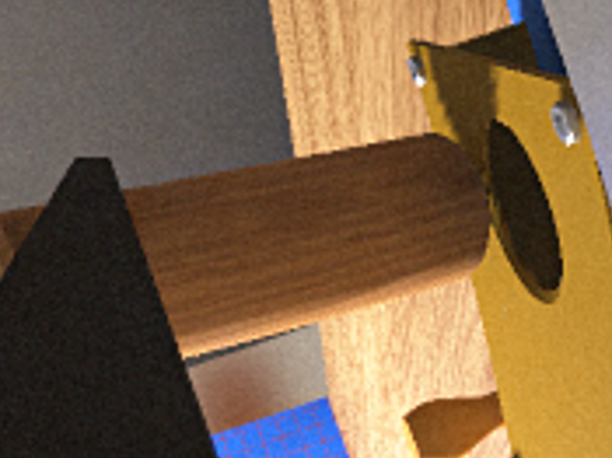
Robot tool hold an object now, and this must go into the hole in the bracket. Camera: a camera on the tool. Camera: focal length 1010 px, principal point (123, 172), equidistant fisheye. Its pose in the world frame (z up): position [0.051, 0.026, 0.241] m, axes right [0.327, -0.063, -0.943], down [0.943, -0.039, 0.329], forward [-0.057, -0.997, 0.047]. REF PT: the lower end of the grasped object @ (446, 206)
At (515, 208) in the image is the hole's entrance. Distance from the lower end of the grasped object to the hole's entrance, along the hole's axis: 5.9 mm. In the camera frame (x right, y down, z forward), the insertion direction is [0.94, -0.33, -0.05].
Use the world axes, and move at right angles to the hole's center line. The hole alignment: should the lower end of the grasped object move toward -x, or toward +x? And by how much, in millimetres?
+x, 2.6 mm
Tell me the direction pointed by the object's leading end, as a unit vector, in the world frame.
[0.13, -0.41, -0.90]
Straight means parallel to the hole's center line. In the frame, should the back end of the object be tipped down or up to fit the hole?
down
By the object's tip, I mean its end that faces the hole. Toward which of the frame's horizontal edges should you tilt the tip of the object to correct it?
Toward the top edge
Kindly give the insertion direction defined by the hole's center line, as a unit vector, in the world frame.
[0.00, 0.00, -1.00]
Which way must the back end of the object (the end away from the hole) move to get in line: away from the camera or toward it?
Away from the camera
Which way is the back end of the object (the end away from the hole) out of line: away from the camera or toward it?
Toward it
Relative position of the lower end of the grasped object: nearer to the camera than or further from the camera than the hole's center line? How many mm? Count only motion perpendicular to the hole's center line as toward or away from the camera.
further, 25.3 mm
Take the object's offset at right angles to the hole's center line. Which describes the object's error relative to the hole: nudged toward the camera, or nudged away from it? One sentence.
It's nudged away from the camera.
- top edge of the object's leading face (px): (428, 143)
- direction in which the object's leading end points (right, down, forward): [0.92, -0.16, 0.36]
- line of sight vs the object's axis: 51°
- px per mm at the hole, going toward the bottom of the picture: 5.5
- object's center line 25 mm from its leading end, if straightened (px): (334, 247)
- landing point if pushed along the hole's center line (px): (472, 196)
